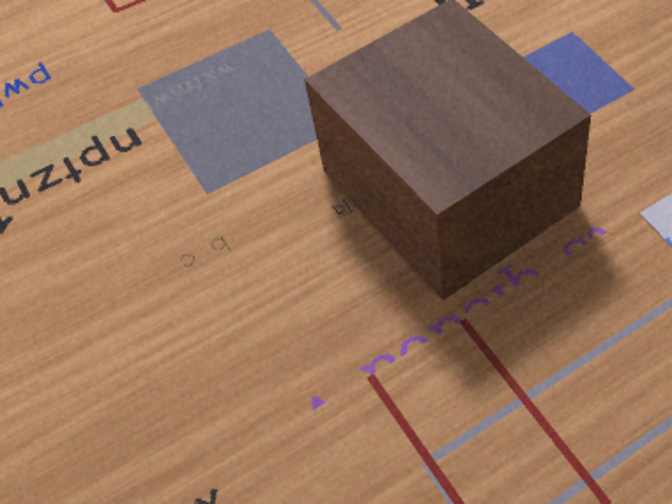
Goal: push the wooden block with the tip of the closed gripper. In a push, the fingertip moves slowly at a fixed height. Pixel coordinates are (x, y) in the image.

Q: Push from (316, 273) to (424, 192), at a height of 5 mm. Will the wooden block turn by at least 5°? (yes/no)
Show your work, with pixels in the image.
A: In the image, it goes mostly right.
The center of mass is at (448, 145). Projected to the push's height, it's at (449, 173).
The push's line passes through the center of mass.
Pushing right, through the center of mass, slides it with almost no turn.
Answer: no
